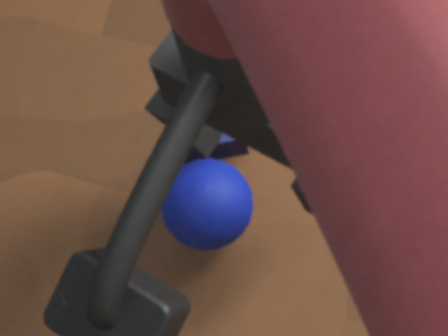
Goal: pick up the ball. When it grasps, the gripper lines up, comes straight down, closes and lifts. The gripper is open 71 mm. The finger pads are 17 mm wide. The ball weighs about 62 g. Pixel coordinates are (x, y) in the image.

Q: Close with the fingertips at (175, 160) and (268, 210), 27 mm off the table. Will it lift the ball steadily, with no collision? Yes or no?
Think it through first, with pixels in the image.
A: Way in: clear.
The fingers overlap it by 30 mm from their tips.
Width at the pads: 56 mm
Once gripped, the pads press on it about 20° from head-on.
Weight: about 62 g
Center of mass: (207, 204), 16 mm horizontally from the middle of where it's gripped
The pads can hold that.
Answer: Yes
